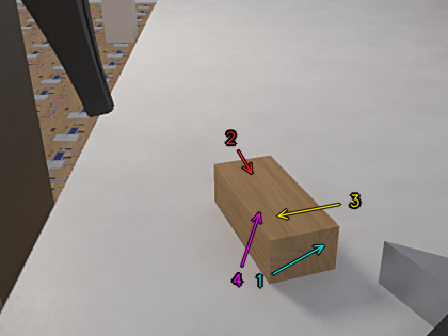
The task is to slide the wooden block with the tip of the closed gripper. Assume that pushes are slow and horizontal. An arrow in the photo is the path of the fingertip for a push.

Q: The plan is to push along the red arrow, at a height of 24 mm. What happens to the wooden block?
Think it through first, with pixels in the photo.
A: The push goes from [238, 150] to [251, 172].
In the photo, it goes mostly down.
The center of mass is at [269, 212]. Projected to the push's height, it's at [270, 202].
The push's line passes through the center of mass.
Pushing down, through the center of mass, slides it with almost no turn.
Answer: It slides along with almost no turn.
